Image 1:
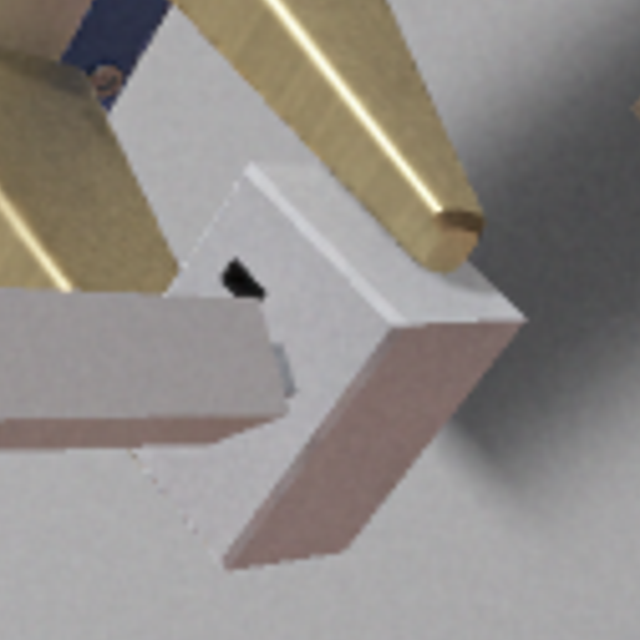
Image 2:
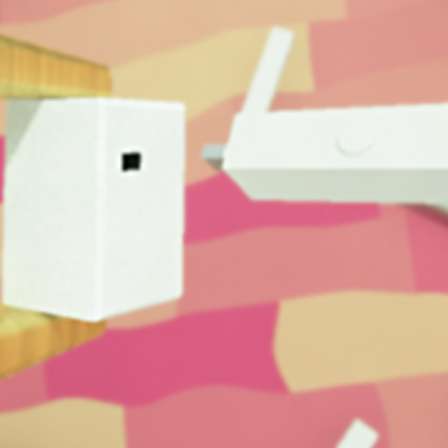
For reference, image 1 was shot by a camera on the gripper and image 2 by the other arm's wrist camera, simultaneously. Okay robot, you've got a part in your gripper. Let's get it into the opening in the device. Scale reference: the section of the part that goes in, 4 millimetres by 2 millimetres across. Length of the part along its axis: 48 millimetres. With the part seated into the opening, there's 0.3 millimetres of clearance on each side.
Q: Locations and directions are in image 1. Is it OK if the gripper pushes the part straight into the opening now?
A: Not yet. Tilt the part's tail end 3 degrees toward the bottom of the picture, pivoting on its leading end. Roll it 29 degrees anticlockwise, as seen from its tail end. Move the part 6.8 mm toward the top of the picture and 7.8 mm further from the camera. Then guide it straight in.

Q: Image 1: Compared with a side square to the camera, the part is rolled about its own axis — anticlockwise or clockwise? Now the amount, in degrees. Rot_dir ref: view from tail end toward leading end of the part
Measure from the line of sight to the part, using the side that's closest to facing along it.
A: Unclear from this view: somewhere between 5 degrees clockwise and 26 degrees anticlockwise. I'd look again from closer, or from another side.
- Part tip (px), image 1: (280, 372)
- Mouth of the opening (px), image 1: (242, 286)
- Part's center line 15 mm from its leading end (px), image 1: (141, 372)
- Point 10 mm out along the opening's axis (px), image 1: (155, 288)
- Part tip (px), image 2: (209, 157)
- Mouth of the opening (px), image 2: (131, 161)
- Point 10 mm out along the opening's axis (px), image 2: (200, 164)
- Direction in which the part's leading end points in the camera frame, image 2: [-0.79, 0.03, 0.61]
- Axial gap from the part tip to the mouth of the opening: 5.4 mm
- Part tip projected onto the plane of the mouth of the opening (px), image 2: (174, 156)
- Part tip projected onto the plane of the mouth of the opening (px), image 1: (327, 369)

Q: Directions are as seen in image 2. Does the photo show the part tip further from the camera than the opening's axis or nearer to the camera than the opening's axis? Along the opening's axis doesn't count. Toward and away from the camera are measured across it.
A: Further

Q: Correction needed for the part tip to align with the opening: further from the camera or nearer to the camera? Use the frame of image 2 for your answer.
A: Nearer

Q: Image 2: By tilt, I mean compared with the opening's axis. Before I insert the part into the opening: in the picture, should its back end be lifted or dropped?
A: Dropped
